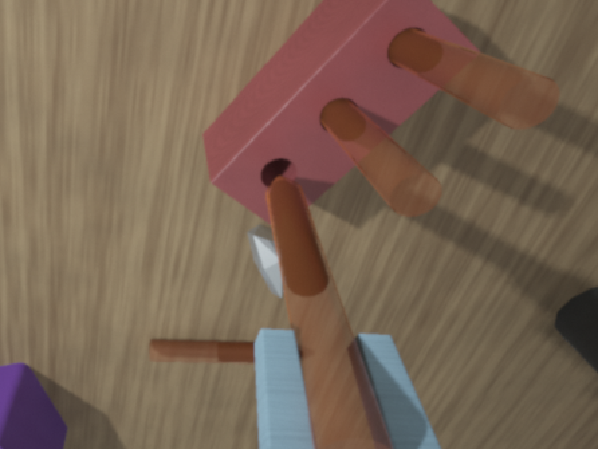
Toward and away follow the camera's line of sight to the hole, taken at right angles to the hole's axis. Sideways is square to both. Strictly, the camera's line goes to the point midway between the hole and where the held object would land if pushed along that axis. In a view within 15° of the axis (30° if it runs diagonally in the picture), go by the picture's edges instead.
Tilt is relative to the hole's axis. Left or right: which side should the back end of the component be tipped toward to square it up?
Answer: Right
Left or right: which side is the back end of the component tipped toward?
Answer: Left
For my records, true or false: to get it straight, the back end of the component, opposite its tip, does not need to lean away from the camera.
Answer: False
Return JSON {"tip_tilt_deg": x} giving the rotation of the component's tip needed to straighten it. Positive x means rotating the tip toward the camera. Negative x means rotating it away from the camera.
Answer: {"tip_tilt_deg": 4}
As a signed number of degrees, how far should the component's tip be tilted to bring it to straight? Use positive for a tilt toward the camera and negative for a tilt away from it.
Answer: +4°
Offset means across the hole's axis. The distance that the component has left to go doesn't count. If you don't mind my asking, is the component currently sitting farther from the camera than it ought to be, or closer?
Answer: closer
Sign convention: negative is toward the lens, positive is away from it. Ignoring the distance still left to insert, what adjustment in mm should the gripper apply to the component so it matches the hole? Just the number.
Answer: 2.4
